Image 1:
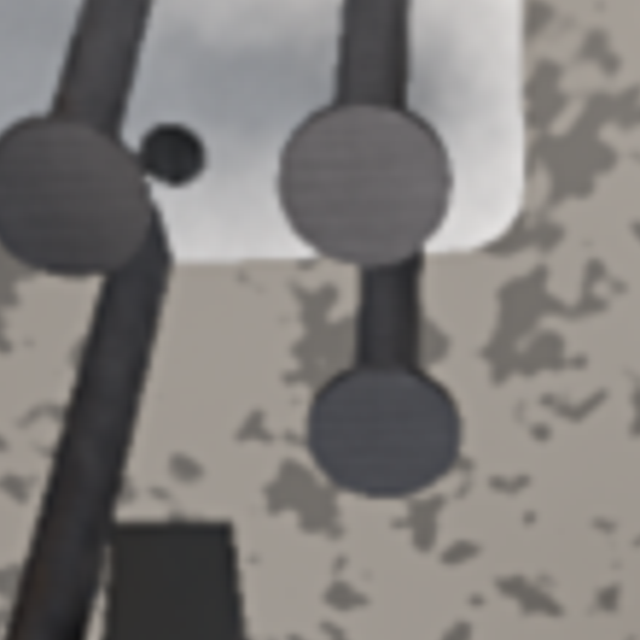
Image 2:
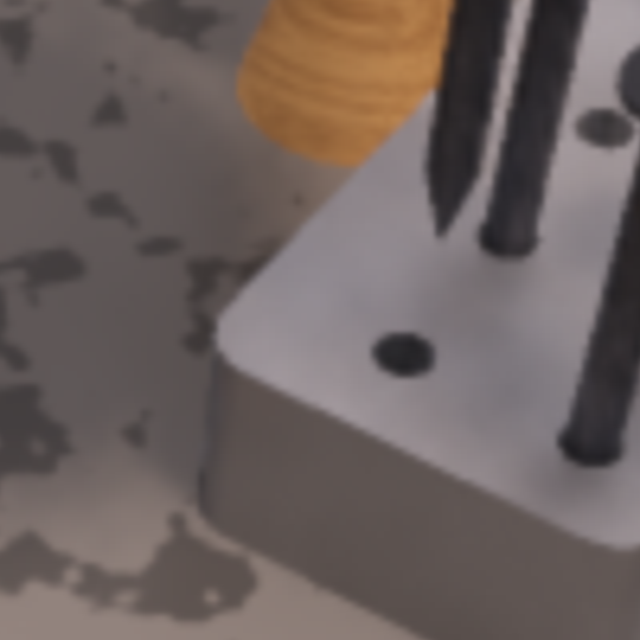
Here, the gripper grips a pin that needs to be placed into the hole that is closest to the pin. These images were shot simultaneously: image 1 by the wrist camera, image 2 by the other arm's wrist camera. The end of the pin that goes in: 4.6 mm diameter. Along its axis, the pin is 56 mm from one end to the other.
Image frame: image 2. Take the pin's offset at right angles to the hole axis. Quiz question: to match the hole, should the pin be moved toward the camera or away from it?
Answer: Toward it

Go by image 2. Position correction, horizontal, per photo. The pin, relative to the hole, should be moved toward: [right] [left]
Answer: Left
